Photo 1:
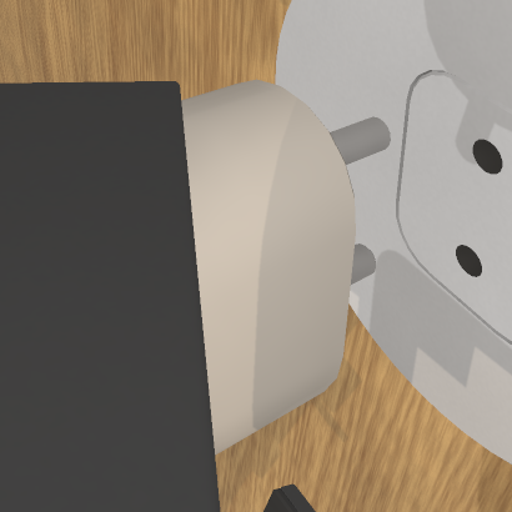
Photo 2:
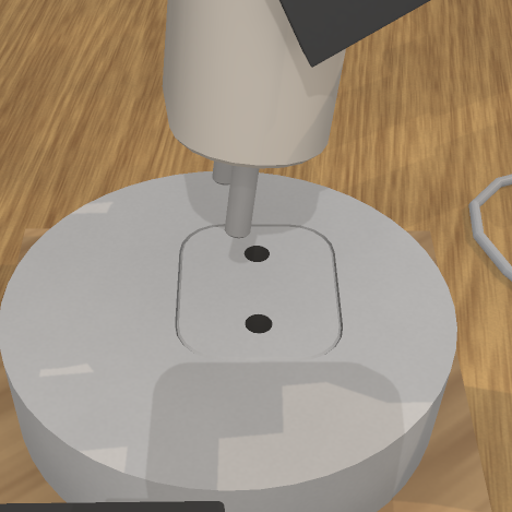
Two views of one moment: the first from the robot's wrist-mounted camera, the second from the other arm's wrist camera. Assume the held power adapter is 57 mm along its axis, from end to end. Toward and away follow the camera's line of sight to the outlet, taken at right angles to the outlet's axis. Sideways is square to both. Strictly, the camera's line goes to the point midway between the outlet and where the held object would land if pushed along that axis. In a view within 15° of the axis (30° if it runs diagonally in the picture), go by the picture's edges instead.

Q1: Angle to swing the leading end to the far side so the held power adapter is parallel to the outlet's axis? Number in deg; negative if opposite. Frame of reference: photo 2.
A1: 9.4
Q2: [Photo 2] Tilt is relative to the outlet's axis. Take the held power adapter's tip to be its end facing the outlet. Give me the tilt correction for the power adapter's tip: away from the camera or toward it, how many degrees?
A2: Away from the camera, 9.4°
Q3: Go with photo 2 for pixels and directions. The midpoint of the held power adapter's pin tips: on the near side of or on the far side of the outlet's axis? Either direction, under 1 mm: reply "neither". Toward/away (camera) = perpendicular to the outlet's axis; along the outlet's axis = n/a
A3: far side
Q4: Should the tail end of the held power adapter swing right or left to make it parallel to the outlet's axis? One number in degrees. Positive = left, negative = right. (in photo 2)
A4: 5.1
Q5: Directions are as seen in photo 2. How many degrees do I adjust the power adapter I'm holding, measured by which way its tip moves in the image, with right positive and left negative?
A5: 5.1°
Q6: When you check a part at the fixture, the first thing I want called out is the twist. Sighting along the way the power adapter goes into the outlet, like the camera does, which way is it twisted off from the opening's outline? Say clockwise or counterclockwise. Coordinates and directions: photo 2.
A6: counterclockwise
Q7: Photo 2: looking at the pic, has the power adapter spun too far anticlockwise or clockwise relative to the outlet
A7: anticlockwise
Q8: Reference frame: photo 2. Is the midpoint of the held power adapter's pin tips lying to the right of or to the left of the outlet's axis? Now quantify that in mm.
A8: left, 5 mm
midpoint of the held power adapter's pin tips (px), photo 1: [372, 197]
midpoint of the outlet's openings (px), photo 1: [477, 211]
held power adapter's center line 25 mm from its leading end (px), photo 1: [222, 263]
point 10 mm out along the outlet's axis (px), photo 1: [421, 240]
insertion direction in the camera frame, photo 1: [0.88, -0.32, 0.36]
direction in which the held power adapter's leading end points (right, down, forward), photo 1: [0.83, -0.23, 0.51]
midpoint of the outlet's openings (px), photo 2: [257, 287]
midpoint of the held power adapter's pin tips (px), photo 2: [230, 205]
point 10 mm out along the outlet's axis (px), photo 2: [260, 244]
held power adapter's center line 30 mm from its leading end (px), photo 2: [251, 28]
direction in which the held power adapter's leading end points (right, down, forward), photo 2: [-0.08, 0.75, 0.66]
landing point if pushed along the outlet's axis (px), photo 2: [228, 267]
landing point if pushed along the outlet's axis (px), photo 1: [452, 158]
